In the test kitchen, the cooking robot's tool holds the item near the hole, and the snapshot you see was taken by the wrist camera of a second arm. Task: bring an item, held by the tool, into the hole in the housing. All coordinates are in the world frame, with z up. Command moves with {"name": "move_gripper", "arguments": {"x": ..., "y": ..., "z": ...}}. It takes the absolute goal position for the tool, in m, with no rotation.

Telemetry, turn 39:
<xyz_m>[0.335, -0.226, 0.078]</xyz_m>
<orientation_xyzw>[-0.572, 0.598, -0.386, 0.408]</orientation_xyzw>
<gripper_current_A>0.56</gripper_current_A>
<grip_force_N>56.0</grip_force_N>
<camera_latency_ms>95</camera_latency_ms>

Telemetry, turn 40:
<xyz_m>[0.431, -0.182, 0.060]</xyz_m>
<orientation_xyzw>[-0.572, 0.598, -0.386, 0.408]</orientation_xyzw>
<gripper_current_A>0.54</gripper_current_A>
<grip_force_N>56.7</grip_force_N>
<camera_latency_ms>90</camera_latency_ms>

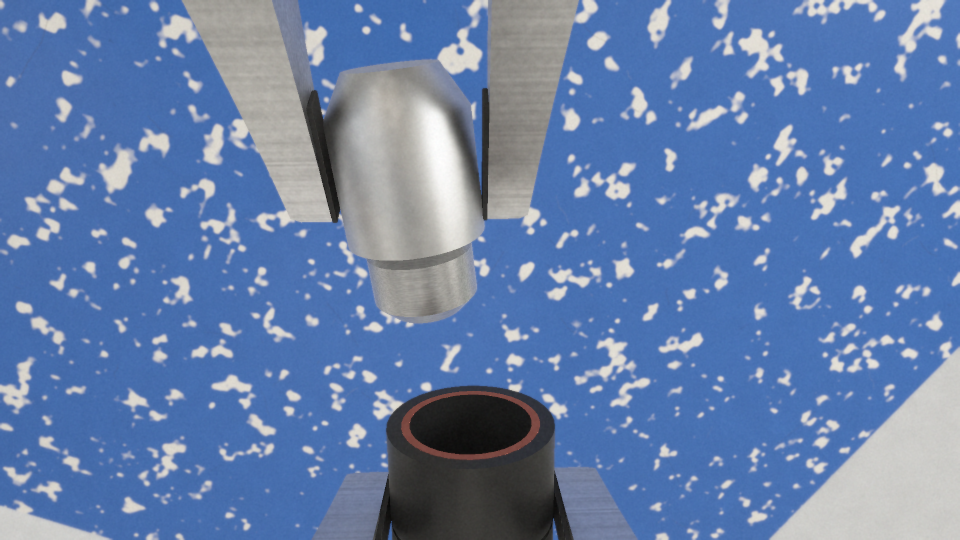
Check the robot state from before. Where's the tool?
[0.431, -0.182, 0.060]
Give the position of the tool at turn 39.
[0.335, -0.226, 0.078]
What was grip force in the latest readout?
56.7 N
